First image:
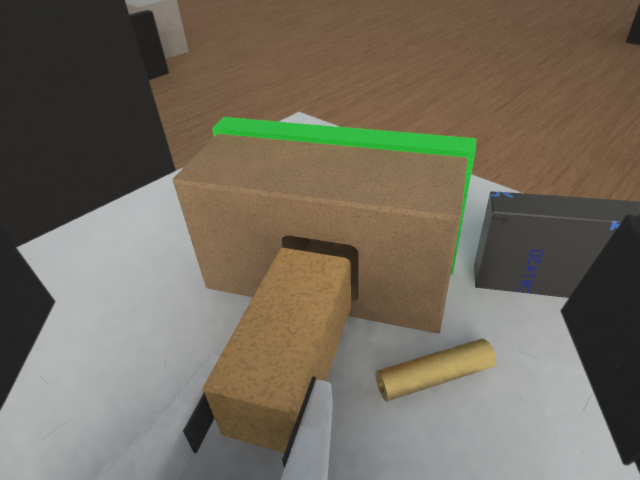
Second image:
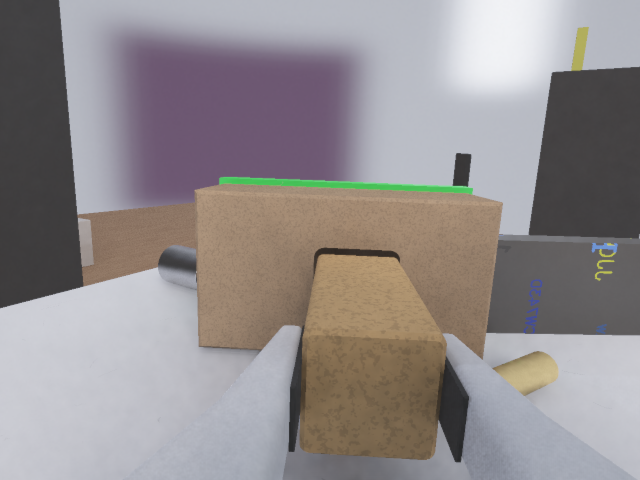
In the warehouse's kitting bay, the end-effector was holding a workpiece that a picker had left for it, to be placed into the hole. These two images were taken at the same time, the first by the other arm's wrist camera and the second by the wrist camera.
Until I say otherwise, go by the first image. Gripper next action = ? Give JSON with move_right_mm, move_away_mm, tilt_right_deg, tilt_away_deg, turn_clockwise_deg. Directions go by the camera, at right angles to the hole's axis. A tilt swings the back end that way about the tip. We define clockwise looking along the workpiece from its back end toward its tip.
{"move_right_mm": 0.3, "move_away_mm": 0.7, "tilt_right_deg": 0, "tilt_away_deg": 0, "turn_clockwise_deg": 0}

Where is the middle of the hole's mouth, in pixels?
[320, 269]

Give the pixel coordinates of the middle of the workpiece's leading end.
[316, 277]

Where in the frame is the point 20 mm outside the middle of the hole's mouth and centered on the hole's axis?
[307, 300]

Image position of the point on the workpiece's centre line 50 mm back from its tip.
[276, 369]

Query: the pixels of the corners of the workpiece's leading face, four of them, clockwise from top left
[282, 247], [348, 258], [349, 306], [289, 294]

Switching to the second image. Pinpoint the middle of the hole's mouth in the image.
[355, 290]

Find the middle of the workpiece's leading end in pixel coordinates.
[355, 293]

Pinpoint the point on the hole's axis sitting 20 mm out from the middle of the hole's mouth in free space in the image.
[357, 307]

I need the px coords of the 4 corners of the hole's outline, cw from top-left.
[314, 247], [401, 251], [394, 332], [311, 327]

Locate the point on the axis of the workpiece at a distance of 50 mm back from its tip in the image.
[364, 351]

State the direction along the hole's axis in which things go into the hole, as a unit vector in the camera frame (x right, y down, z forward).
[0.04, -0.20, 0.98]

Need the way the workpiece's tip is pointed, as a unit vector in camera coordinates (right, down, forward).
[0.04, -0.20, 0.98]

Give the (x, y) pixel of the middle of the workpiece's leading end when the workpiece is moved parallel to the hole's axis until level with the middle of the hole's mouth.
[355, 288]

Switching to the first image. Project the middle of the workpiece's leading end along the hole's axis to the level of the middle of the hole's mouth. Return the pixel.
[320, 268]
